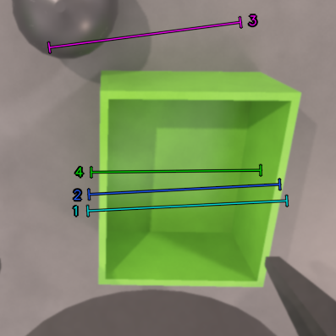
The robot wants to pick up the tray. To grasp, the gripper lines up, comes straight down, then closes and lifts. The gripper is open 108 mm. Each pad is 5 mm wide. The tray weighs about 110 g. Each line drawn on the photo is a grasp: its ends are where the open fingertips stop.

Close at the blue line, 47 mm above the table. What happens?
It's held firmly, and lifts cleanly.
